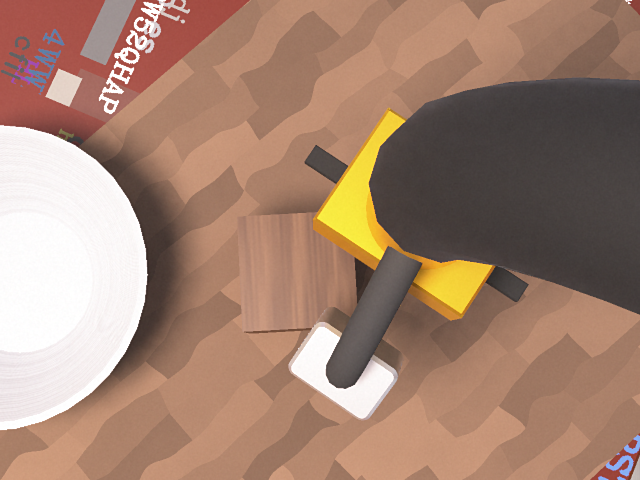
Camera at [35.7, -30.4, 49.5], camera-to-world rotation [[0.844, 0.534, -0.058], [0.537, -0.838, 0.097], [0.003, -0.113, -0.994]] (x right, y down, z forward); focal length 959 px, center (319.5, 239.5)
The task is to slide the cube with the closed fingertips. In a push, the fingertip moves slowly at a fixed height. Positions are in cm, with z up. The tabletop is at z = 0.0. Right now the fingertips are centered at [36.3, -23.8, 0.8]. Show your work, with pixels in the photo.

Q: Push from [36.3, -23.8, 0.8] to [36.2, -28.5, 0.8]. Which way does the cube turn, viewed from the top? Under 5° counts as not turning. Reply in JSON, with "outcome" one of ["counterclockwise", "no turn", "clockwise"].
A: Center of mass: [298, 275]
Path: [396, 247] to [346, 323]
Looking along the push, its line passes 3.3 cm left of the center of mass.
Pushing on the left turns it clockwise.
Answer: {"outcome": "clockwise"}
